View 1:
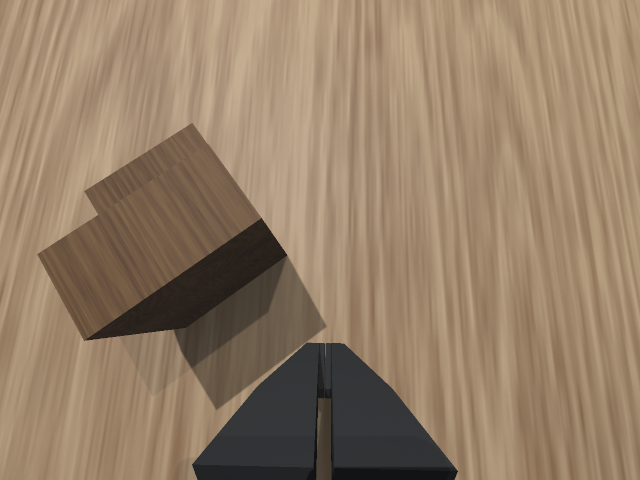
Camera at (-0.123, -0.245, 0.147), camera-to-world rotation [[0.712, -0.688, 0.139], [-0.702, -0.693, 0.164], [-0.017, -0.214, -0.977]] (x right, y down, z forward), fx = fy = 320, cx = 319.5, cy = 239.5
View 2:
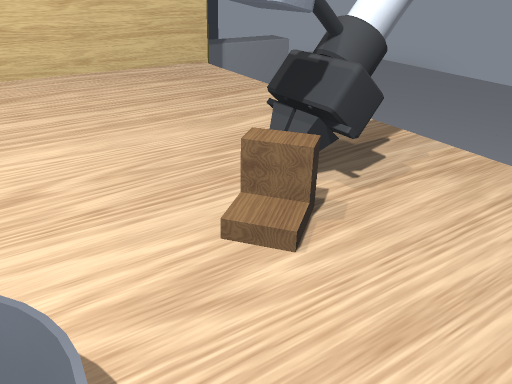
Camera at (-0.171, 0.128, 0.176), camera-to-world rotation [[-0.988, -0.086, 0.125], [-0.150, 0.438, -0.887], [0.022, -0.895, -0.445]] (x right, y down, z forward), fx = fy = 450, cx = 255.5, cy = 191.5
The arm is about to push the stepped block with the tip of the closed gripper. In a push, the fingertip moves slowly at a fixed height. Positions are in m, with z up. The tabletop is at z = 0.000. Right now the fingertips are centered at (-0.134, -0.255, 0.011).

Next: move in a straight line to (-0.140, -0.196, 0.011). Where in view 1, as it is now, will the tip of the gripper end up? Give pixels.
(218, 255)

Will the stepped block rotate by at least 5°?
No

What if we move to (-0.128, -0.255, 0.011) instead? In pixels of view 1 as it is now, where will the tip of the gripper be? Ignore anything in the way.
(334, 338)
